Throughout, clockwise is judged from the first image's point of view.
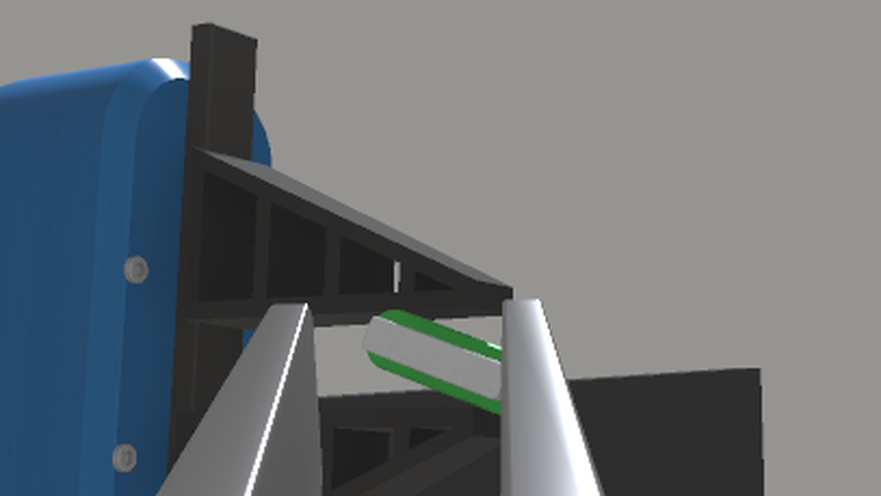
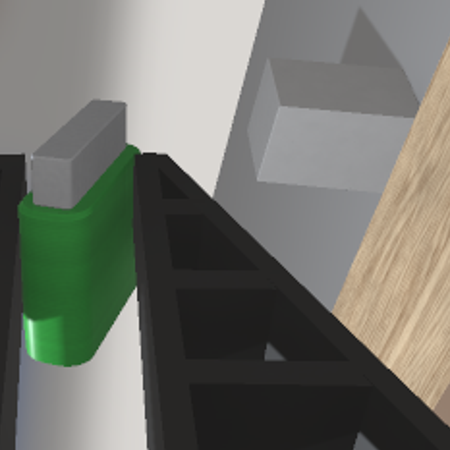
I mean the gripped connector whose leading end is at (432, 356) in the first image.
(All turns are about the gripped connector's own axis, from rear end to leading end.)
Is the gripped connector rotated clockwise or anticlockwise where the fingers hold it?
clockwise

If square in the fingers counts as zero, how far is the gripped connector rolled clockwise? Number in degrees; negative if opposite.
+20.0
